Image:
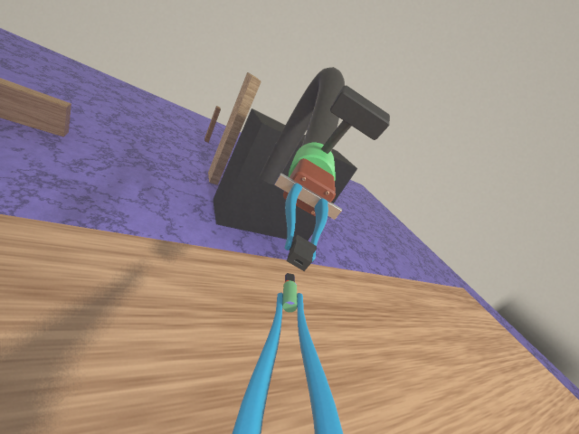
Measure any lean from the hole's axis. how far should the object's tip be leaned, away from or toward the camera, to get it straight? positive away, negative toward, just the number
-10°
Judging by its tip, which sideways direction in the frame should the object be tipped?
Right
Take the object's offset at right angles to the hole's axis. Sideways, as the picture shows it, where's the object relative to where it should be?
Too far left
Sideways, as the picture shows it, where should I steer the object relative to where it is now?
Further right
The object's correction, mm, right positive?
4 mm
